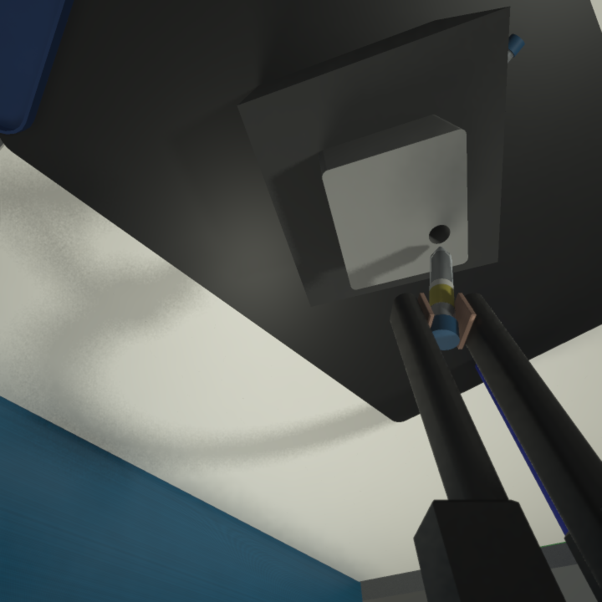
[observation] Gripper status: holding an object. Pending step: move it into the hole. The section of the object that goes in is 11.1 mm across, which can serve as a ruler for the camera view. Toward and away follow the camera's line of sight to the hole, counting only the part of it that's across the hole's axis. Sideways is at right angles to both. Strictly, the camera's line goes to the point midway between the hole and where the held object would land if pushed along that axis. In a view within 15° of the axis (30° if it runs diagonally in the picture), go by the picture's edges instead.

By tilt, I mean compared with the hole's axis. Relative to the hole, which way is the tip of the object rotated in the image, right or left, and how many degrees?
Right, 17 degrees

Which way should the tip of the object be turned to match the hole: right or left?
Left

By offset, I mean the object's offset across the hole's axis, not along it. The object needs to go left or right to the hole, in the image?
Right

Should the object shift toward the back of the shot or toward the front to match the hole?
Toward the front
